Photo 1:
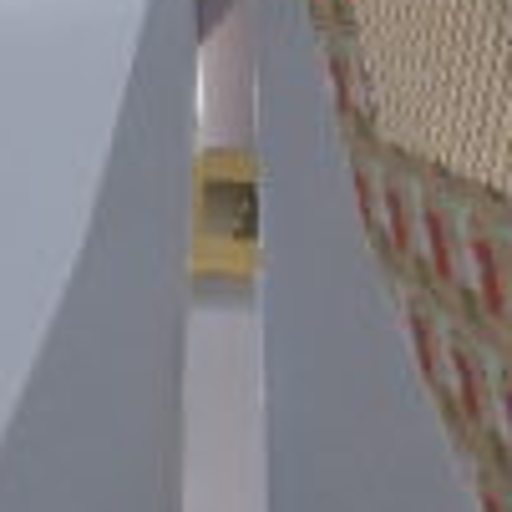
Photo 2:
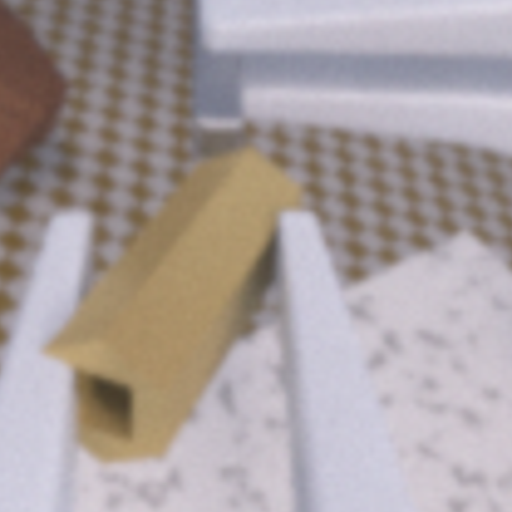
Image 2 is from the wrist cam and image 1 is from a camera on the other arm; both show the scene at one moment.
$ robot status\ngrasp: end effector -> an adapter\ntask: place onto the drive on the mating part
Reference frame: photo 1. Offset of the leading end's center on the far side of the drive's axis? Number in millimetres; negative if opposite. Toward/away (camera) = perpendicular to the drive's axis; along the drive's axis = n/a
-3.5
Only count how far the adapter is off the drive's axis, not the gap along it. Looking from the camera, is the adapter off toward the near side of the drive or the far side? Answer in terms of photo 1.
Near side
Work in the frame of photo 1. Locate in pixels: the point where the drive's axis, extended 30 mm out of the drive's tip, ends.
(228, 278)
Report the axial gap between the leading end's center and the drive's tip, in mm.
10.7 mm
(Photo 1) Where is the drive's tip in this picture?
(227, 127)
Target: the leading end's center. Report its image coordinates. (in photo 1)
(230, 210)
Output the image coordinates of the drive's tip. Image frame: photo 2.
(218, 143)
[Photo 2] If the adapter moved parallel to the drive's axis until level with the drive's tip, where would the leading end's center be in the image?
(245, 145)
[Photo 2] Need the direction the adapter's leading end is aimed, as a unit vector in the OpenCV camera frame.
[0.42, -0.39, 0.82]
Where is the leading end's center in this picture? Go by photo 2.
(249, 201)
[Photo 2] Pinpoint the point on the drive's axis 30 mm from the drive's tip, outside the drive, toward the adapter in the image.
(224, 315)
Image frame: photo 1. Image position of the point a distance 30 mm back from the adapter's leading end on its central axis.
(208, 255)
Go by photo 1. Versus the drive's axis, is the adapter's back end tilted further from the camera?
yes
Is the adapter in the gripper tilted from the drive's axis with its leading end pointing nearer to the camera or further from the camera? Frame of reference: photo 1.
nearer
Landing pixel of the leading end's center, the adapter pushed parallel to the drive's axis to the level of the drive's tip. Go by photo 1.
(230, 152)
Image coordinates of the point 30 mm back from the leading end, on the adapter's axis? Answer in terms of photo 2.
(140, 350)
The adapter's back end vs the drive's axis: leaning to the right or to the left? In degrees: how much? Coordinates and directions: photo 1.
left, 5.8°
